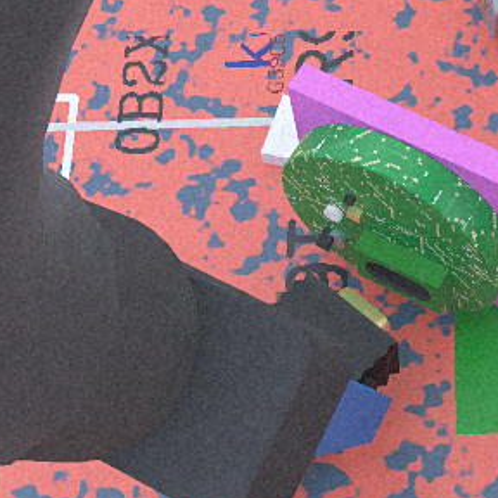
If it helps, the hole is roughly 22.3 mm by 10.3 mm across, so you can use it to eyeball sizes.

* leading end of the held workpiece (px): [367, 307]
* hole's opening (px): [397, 281]
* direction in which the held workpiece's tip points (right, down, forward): [0.65, -0.60, 0.46]
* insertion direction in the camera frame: [0.48, -0.75, 0.46]
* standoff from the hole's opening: 13.9 mm
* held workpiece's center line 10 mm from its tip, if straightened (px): [351, 333]
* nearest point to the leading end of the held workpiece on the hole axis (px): [375, 316]
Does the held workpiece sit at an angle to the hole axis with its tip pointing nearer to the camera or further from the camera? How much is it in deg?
further, 1°
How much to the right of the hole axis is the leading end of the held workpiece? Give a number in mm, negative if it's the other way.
-3.7
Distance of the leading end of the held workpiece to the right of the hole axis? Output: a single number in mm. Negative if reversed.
-3.7
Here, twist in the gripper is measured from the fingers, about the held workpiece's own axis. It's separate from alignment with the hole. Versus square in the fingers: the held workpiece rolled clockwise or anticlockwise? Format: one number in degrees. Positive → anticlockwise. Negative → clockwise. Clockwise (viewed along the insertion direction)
-1
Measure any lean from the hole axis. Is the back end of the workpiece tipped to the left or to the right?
left
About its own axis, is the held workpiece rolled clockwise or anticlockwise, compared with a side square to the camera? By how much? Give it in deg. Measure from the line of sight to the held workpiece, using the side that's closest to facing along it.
anticlockwise, 22°
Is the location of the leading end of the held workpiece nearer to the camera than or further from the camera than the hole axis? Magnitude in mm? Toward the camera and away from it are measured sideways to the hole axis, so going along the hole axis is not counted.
nearer, 3.4 mm
